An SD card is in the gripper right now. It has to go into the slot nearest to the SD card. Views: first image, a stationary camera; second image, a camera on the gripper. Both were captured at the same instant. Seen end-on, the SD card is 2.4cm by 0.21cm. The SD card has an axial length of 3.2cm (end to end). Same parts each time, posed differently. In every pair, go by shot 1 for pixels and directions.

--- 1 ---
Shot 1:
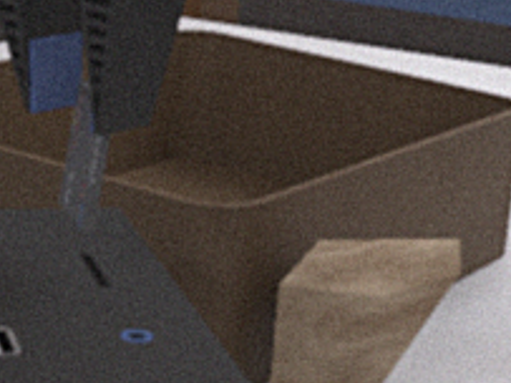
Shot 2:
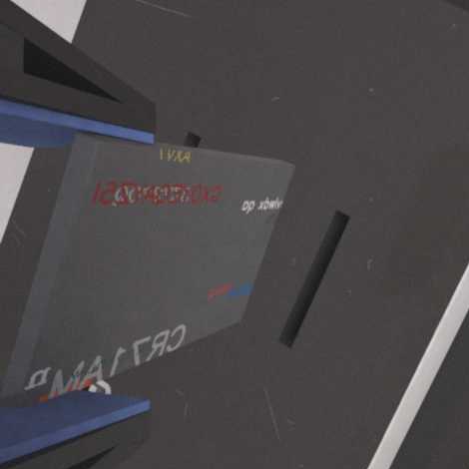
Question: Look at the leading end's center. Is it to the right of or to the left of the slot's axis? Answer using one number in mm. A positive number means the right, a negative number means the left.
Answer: -5

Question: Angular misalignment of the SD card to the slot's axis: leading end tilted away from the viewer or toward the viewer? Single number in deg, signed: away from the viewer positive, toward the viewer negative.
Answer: -1

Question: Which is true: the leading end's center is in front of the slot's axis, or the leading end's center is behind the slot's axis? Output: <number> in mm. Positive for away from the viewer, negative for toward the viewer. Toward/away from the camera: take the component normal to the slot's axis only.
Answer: 4
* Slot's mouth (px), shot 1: [94, 269]
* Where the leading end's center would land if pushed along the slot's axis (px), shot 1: [72, 262]

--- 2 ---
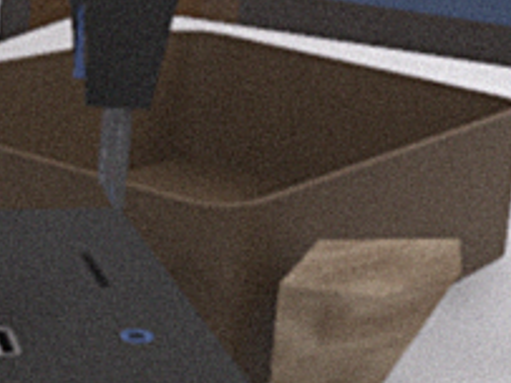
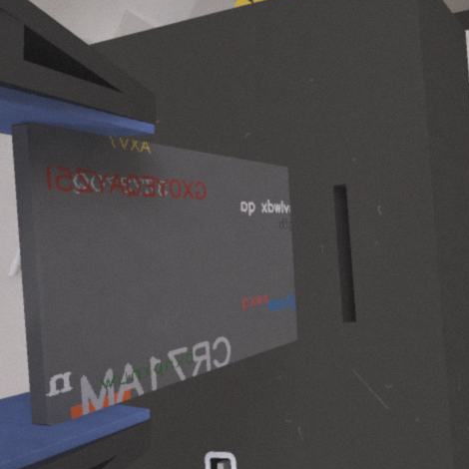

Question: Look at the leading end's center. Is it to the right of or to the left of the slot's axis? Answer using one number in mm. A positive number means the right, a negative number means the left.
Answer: 2

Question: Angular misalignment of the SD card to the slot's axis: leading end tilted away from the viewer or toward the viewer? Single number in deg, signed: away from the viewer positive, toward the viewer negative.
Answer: 2

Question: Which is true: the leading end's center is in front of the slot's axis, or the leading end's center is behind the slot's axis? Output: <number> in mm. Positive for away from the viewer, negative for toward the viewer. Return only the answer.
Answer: 1
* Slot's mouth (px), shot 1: [94, 269]
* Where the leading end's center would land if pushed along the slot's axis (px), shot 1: [104, 268]

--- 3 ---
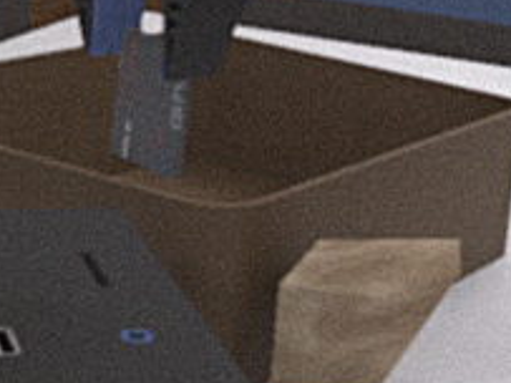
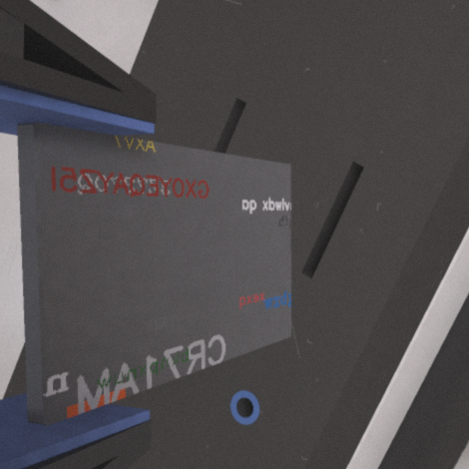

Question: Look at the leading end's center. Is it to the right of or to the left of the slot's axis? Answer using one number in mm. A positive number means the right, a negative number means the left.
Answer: 10

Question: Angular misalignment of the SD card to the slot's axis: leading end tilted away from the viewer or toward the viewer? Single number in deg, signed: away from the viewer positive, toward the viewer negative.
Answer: 2

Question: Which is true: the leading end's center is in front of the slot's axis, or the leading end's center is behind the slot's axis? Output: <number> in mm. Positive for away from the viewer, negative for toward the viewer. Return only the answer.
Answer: 2
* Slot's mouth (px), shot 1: [94, 269]
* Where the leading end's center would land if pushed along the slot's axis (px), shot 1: [136, 269]

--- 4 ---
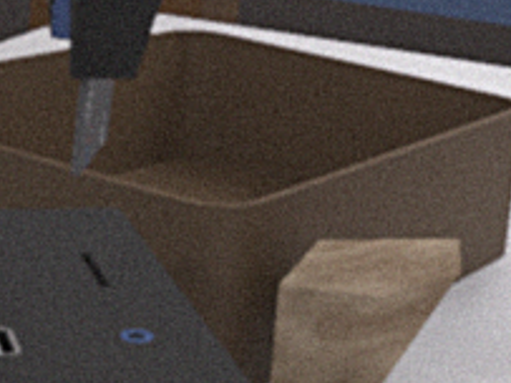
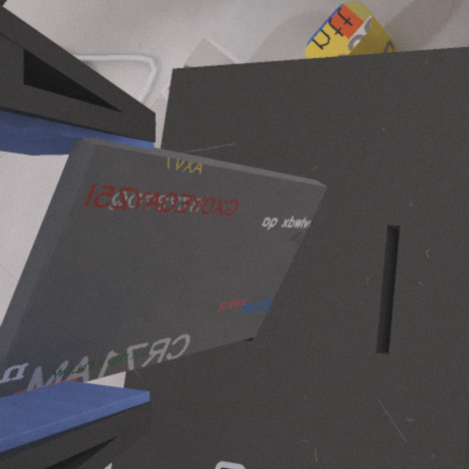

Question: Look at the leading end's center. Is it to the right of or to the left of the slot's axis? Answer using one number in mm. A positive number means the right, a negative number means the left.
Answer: -3

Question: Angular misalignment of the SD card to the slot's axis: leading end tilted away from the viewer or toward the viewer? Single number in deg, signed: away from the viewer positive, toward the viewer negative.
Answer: 9

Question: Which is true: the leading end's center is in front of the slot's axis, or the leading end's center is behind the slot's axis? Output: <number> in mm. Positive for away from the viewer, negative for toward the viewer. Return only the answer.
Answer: 1
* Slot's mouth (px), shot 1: [94, 269]
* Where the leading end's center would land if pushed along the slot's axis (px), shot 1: [81, 266]

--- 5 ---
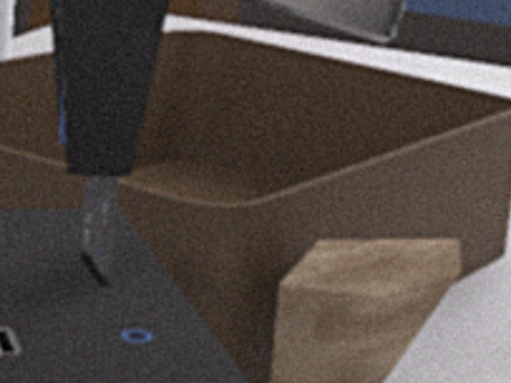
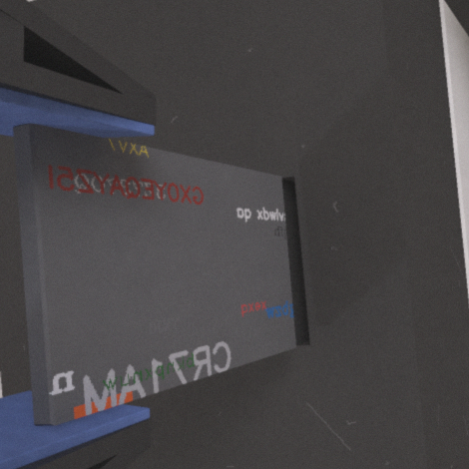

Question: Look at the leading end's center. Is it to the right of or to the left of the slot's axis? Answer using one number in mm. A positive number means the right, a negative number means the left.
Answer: 0

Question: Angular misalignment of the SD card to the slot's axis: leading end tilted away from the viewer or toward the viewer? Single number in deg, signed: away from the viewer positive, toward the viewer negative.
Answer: -1

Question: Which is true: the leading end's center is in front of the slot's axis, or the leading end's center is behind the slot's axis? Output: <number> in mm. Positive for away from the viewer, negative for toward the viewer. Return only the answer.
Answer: 0
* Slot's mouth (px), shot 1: [94, 269]
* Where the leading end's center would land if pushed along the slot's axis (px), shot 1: [94, 269]

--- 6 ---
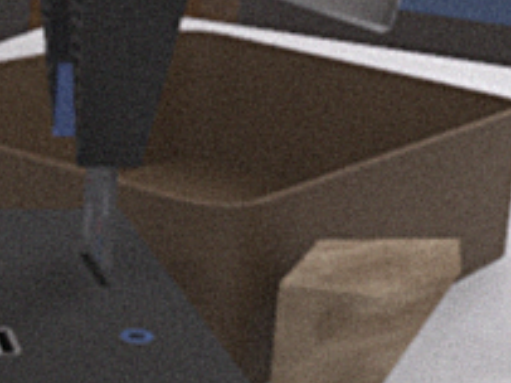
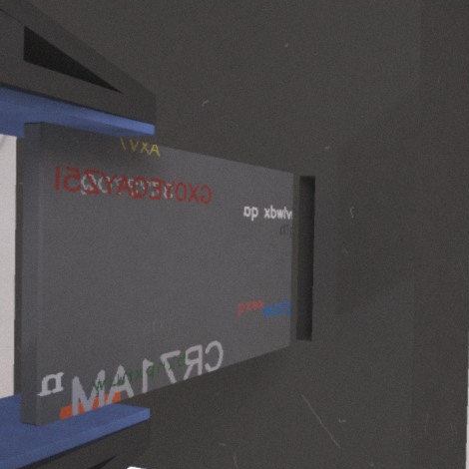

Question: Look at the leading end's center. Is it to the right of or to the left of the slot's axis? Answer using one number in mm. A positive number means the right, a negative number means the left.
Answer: 0

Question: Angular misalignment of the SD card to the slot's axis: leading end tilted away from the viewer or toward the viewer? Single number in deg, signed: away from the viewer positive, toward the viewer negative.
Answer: 0

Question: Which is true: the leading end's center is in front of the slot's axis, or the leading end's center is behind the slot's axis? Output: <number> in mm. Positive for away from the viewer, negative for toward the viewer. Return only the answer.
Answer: 0
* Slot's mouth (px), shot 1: [94, 269]
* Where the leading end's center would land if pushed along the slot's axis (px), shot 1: [94, 269]
